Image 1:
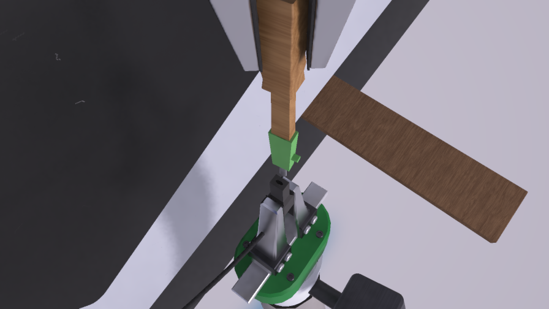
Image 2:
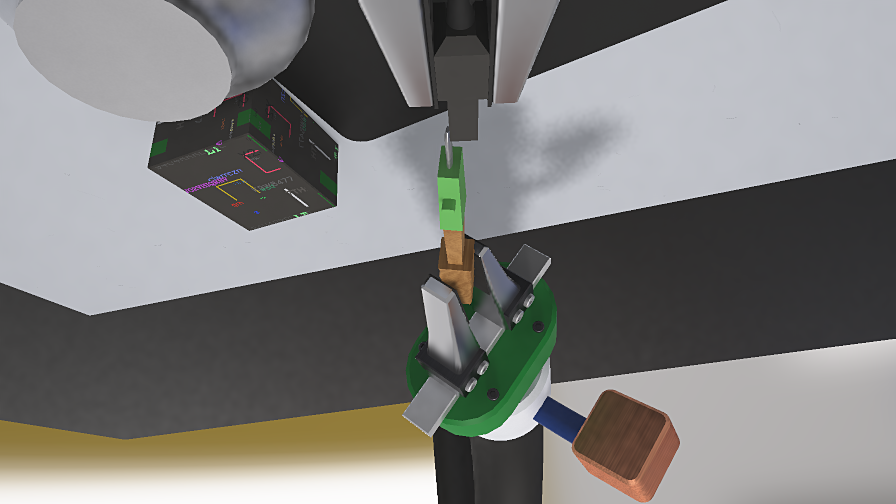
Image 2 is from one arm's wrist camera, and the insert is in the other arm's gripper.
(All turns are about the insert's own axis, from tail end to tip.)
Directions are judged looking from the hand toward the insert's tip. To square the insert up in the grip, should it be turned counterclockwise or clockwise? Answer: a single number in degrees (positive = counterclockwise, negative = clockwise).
+30
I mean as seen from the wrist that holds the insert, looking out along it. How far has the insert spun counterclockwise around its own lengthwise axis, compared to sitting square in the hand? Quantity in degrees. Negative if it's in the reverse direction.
-30
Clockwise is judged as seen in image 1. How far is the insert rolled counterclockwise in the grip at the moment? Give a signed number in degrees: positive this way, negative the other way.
-30
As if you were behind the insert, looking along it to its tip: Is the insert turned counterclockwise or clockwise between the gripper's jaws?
clockwise
